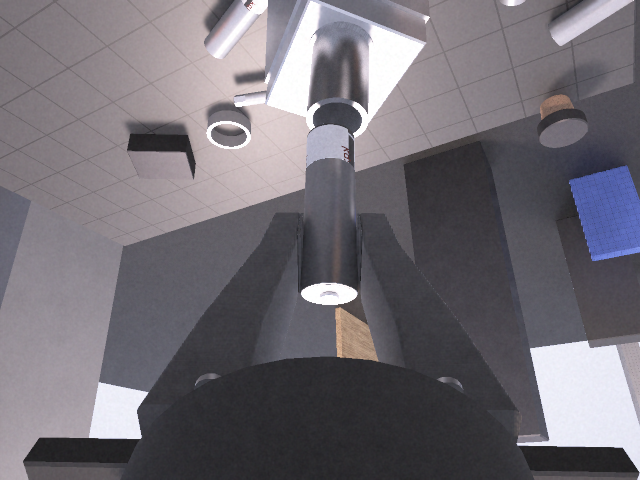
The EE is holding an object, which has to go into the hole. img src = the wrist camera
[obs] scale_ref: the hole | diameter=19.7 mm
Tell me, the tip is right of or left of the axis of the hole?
Left
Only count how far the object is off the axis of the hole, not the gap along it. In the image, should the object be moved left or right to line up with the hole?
Right
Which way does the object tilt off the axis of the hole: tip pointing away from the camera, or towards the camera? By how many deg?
0°
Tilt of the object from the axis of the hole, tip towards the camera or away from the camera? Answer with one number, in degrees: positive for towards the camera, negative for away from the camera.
0
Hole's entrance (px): [337, 120]
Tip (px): [330, 138]
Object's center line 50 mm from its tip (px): [329, 253]
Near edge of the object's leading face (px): [331, 122]
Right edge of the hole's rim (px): [362, 121]
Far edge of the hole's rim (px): [336, 136]
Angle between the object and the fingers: 37°
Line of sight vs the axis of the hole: 48°
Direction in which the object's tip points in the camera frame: [0.02, -0.88, 0.48]
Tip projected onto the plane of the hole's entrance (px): [331, 121]
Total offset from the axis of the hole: 2.2 mm
